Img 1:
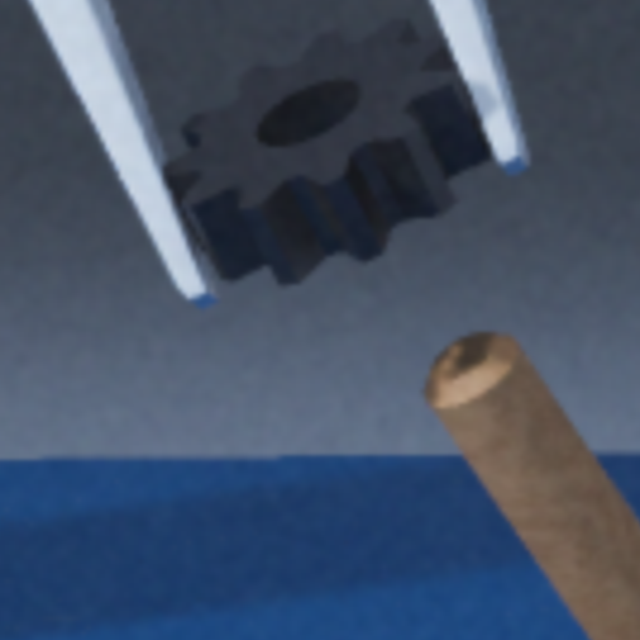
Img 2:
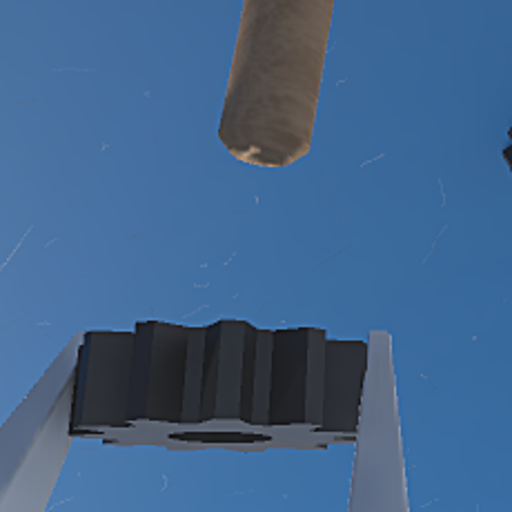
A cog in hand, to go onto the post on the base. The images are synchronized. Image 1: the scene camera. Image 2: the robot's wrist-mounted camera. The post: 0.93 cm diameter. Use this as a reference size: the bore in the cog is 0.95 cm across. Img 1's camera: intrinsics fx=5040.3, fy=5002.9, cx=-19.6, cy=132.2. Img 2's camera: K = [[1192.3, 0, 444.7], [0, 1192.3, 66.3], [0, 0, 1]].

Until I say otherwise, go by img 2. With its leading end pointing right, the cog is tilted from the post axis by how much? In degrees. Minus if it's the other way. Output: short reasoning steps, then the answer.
Leading end at (226, 348)
10 mm back along its center line: (218, 460)
If it were straight, that would be at (206, 459)
The difference has a component of 12.1 px right
At about 11.23 px/mm, that's 12.1 / 11.23 = 1.1 mm
Its tail end leans asin(1.1 / 10) = 6° that way, so its leading end points left
=> -6
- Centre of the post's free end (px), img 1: (462, 357)
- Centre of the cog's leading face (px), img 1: (348, 189)
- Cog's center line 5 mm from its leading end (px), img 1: (323, 141)
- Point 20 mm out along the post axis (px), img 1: (342, 181)
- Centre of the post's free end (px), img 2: (261, 155)
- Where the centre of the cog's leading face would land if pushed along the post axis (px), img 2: (261, 155)
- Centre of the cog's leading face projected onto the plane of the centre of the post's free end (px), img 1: (462, 357)
